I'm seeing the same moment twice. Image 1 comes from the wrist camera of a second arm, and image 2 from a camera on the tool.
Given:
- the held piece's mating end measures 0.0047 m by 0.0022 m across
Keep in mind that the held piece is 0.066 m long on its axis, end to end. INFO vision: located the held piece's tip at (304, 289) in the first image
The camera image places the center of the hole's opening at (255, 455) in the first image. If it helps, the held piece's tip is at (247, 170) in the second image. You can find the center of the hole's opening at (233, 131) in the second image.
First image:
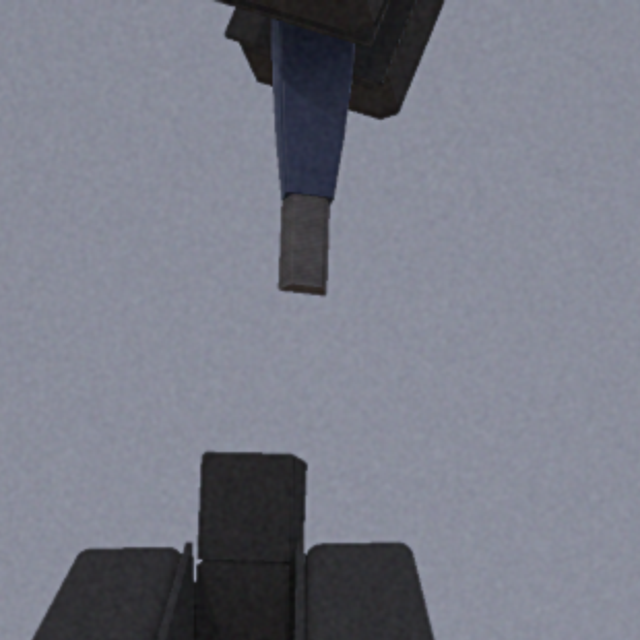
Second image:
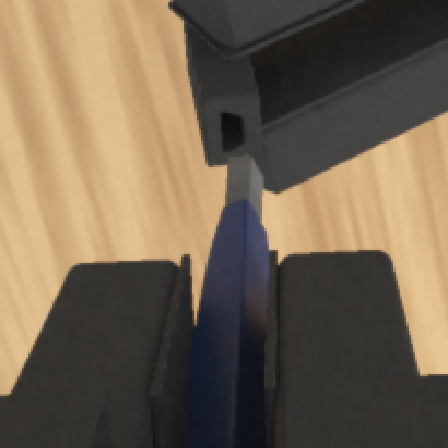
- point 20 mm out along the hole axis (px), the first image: (264, 243)
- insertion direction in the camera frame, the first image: [-0.04, 1.00, -0.04]
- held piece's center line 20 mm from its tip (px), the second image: (240, 289)

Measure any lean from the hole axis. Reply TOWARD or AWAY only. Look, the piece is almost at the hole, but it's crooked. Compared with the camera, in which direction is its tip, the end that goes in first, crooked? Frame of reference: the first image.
TOWARD
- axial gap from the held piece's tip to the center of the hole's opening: 0.0157 m
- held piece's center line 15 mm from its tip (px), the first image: (309, 141)
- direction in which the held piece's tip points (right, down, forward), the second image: [-0.01, -0.58, 0.81]

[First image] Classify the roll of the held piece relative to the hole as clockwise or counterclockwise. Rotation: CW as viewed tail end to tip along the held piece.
counterclockwise
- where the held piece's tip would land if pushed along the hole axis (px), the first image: (297, 456)
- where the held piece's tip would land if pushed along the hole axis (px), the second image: (230, 99)
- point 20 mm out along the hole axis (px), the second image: (255, 226)

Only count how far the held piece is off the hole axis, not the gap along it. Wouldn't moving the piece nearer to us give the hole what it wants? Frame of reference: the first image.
No

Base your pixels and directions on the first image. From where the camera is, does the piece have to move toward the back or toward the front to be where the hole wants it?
back

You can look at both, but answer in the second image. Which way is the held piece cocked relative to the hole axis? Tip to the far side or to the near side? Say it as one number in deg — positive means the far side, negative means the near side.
-1

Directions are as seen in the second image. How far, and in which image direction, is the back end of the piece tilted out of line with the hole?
9° to the left

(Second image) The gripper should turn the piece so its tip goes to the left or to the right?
So the tip goes to the left.
